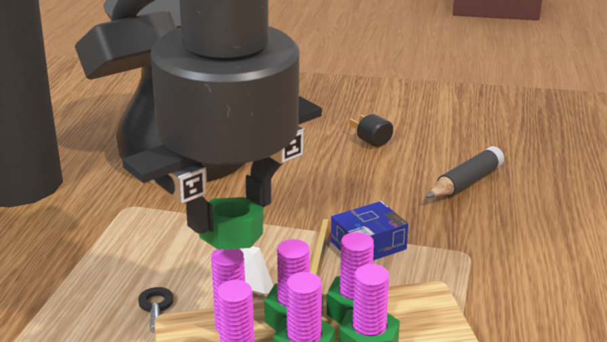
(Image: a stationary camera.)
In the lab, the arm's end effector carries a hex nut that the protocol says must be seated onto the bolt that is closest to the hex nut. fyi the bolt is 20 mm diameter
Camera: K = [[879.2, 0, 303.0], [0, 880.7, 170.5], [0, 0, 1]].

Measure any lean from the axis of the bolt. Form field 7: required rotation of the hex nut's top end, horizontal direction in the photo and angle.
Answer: Left, 3°

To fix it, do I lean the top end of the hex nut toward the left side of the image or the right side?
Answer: Left side

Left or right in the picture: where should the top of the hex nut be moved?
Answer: Left

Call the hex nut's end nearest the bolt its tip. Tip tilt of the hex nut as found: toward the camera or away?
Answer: As found, the tip is tilted 6° toward the camera.

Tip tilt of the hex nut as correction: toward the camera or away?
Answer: As correction, the tip should be tilted 6° away from the camera.

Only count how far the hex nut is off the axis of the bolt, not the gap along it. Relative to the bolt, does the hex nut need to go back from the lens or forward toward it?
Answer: Back from the lens, 4 mm.

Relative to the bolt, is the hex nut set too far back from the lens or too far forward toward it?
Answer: Too far forward toward the lens, 4 mm.

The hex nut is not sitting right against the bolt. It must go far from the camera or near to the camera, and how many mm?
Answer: Far from the camera, by 4 mm.

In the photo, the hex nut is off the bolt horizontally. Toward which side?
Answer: The right side

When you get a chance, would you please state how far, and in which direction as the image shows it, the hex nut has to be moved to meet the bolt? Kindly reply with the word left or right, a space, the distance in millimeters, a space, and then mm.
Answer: left 3 mm

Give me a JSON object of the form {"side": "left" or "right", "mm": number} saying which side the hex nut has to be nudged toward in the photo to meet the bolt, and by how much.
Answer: {"side": "left", "mm": 3}
